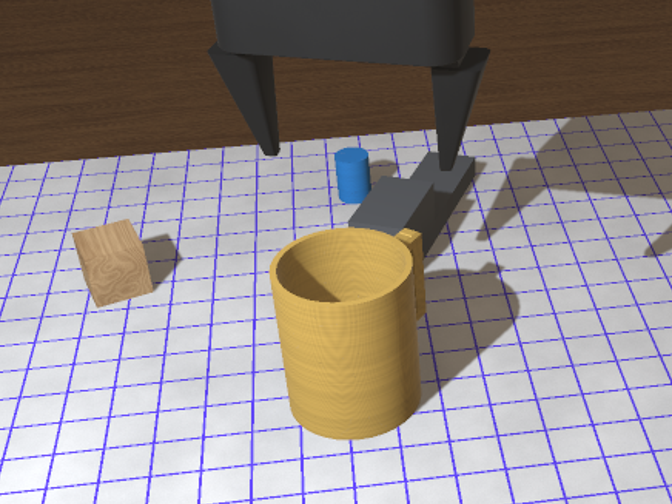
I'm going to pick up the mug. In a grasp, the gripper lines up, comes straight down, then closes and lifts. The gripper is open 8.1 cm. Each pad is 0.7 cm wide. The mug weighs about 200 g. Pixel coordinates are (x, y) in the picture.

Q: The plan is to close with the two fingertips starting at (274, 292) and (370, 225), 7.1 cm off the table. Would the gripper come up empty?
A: Yes.
